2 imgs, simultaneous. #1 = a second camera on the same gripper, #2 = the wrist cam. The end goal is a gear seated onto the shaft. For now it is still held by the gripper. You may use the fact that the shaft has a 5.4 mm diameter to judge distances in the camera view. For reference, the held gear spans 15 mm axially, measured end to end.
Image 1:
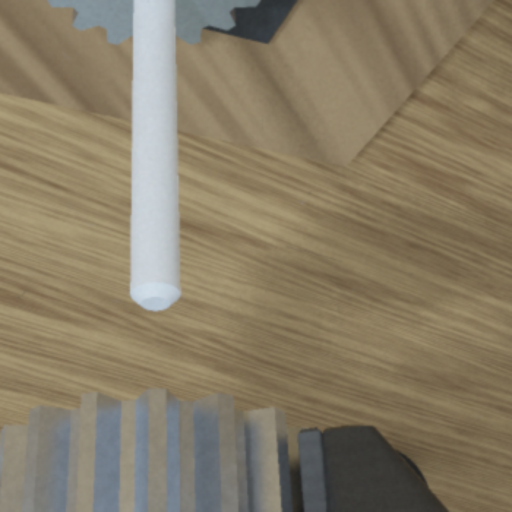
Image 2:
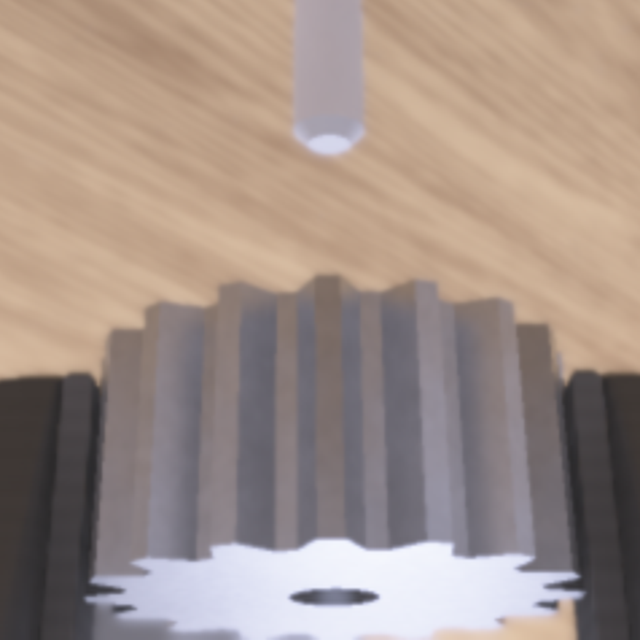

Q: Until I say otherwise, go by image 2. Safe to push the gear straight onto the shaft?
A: Yes. It's lined up and straight, so slide it straight on.
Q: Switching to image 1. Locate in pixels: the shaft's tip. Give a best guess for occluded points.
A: (155, 303)
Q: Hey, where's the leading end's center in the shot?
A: (156, 451)
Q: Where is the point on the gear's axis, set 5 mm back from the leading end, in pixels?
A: (156, 502)
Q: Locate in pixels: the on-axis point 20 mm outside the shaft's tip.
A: (156, 489)
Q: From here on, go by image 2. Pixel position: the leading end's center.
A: (330, 359)
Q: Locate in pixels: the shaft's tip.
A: (329, 144)
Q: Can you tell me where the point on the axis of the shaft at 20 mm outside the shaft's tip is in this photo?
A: (331, 415)
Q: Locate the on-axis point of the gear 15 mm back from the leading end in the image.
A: (334, 594)
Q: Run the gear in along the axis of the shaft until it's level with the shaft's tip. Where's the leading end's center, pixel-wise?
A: (329, 144)
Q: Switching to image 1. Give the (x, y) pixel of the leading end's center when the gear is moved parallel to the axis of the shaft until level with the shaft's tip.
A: (155, 304)
